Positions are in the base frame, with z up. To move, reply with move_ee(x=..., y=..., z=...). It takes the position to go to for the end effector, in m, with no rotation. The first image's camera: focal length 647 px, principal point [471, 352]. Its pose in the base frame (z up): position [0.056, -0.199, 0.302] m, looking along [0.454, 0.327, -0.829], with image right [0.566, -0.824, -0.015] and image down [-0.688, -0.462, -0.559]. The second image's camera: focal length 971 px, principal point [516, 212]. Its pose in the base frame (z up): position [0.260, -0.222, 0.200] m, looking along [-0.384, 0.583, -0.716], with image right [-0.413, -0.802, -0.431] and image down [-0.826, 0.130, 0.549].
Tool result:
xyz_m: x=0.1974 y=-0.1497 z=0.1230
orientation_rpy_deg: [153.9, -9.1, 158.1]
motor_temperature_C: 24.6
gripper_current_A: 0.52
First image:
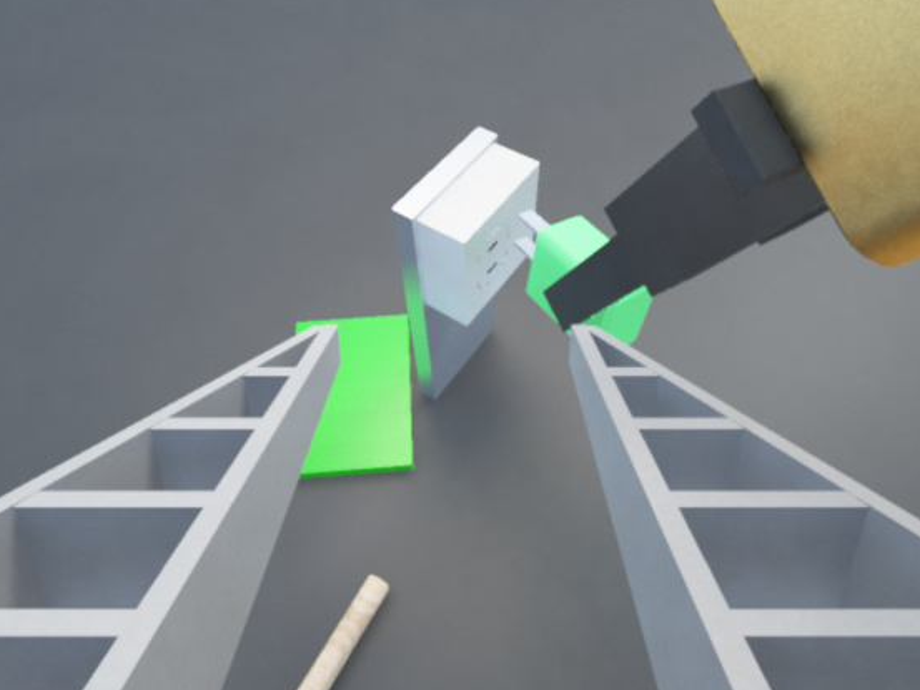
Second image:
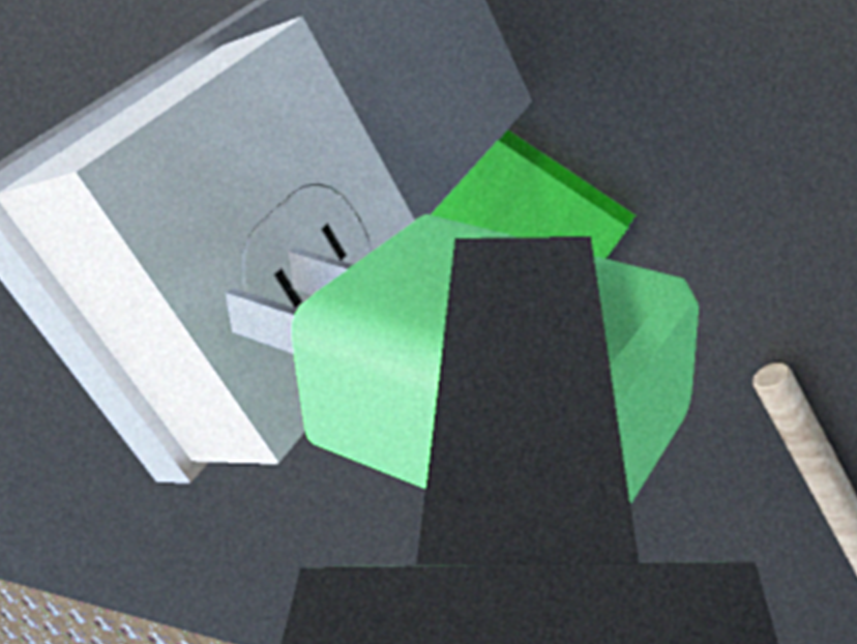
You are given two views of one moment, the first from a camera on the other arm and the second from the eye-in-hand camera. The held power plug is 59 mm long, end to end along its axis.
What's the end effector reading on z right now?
0.1230

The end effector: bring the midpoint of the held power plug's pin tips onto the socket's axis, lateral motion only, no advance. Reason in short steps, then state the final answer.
Now at x=0.1974 y=-0.1497 z=0.1230
Move by x=-0.0069 y=0.0000 z=-0.0164
x: 0.1974 - 0.0069 = 0.1905
y: -0.1497 + 0.0000 = -0.1497
z: 0.1230 - 0.0164 = 0.1066
=> move_ee(x=0.1905, y=-0.1497, z=0.1066)

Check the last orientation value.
[153.9, -9.1, 158.1]

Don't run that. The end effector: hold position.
move_ee(x=0.1974, y=-0.1497, z=0.1230)
